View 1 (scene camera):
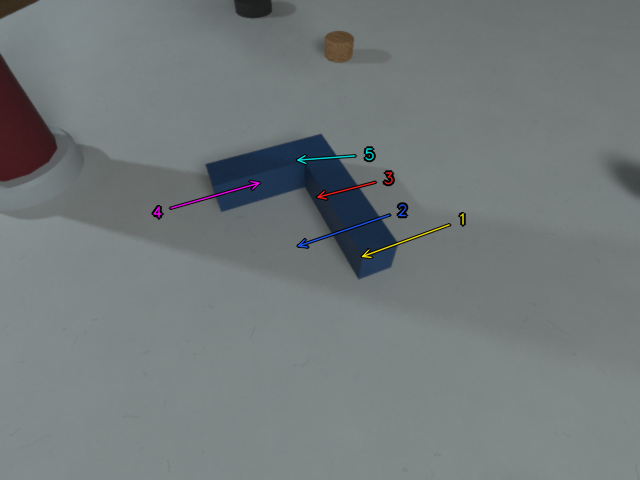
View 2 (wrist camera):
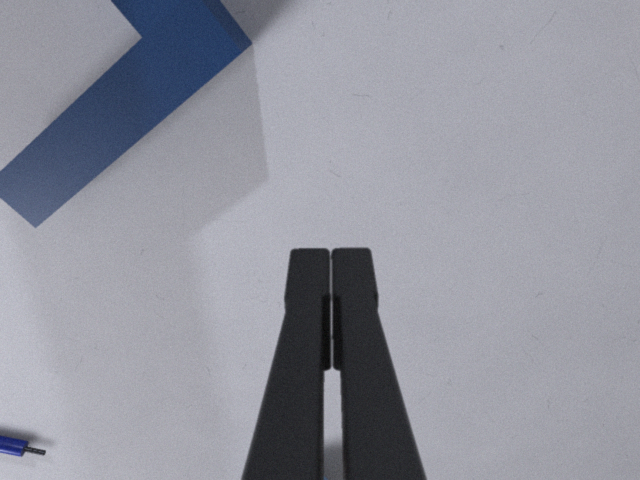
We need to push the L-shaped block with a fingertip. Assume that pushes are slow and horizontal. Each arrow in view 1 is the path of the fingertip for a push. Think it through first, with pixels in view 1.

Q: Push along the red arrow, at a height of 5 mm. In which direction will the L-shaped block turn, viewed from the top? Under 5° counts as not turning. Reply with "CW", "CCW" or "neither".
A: Center of mass: [307, 190]
Path: [375, 182] to [317, 197]
Looking along the push, its line passes 1 mm left of the center of mass.
That leaves almost no lever to turn it.
Answer: neither
